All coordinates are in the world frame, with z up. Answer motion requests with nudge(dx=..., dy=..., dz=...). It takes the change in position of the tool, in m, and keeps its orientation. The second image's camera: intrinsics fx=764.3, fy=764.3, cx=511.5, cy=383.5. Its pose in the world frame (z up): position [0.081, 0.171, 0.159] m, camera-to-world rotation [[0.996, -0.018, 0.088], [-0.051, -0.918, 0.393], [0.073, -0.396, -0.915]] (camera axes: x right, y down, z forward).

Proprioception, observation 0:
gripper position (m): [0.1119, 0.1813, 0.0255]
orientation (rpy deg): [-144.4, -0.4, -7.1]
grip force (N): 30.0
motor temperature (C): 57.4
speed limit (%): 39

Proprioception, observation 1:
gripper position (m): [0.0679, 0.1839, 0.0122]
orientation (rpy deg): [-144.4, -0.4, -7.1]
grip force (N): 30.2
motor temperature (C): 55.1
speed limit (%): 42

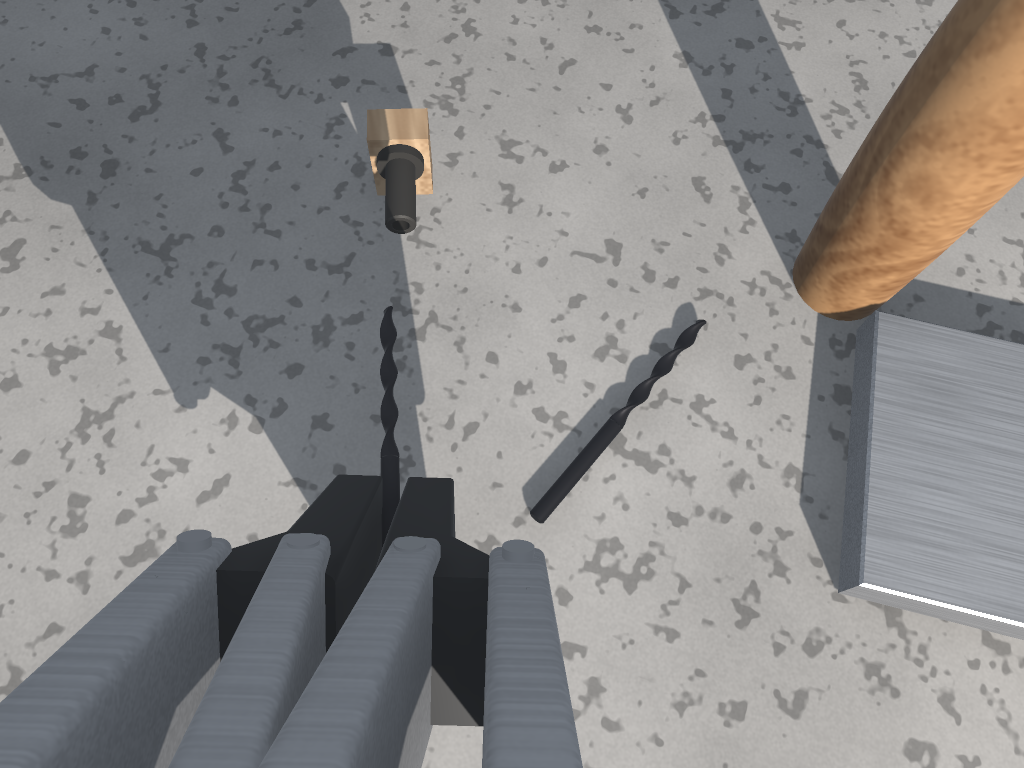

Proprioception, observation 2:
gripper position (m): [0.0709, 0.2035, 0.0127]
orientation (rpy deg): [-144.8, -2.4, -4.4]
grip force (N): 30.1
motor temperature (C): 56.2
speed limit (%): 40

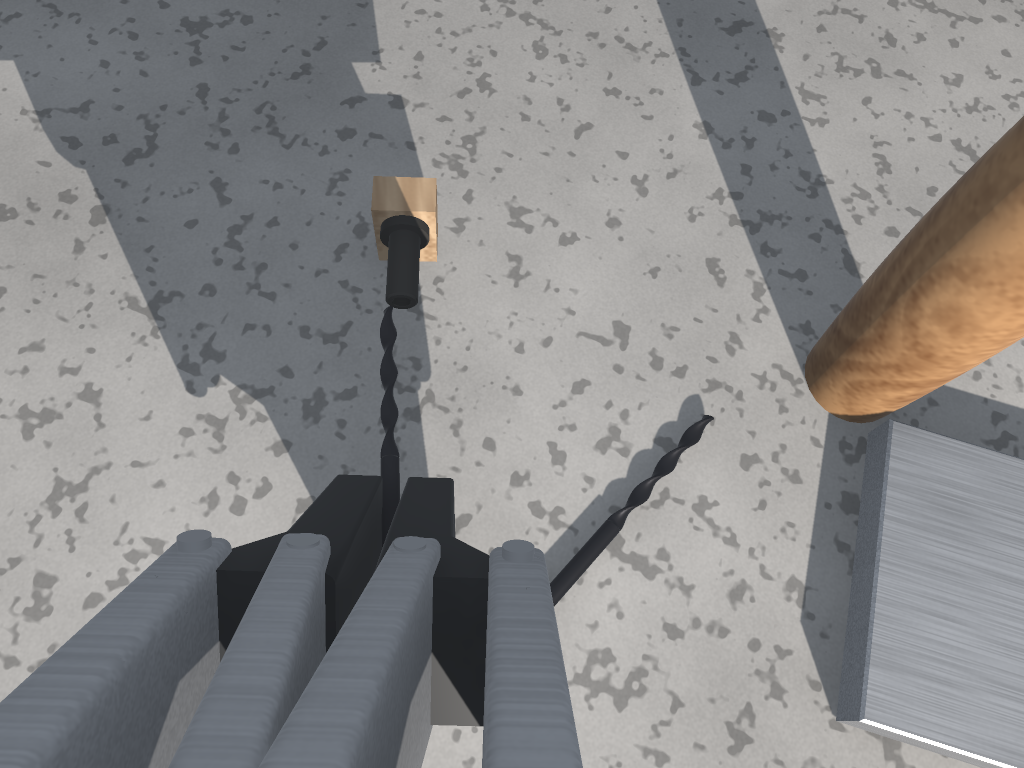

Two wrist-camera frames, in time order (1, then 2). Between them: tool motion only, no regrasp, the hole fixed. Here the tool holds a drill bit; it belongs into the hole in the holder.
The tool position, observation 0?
[0.1119, 0.1813, 0.0255]
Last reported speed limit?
40%
